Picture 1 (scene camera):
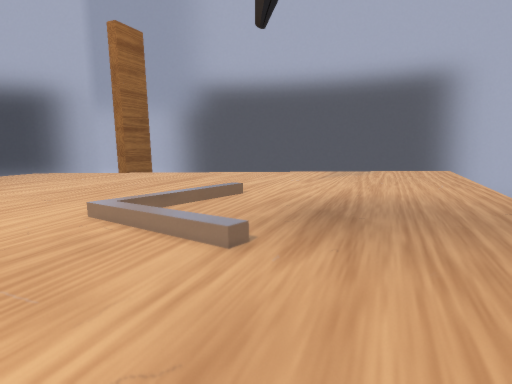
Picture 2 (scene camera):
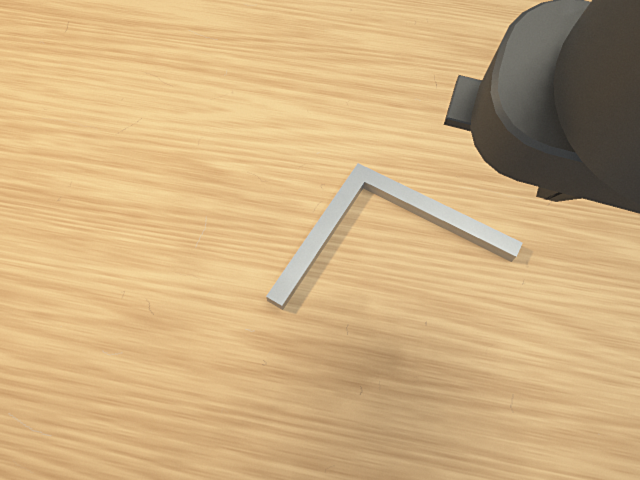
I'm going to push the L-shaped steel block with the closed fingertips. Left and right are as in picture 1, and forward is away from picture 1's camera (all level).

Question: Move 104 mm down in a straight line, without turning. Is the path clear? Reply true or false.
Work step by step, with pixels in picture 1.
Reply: Path of the gripper's tip: [259, 27] to [263, 153]
Height above the table: 145 mm to 41 mm
Nothing is in the way.
Answer: true
